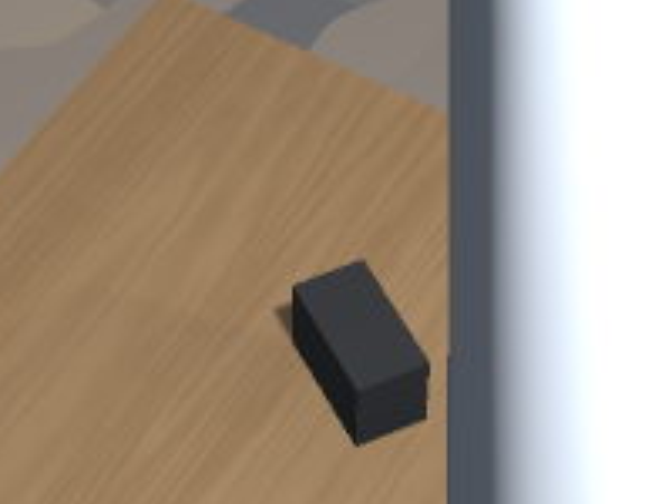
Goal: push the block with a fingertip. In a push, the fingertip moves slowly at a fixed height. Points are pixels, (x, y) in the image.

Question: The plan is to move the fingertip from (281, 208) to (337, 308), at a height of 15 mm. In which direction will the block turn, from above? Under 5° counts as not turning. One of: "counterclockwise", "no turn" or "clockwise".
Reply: no turn
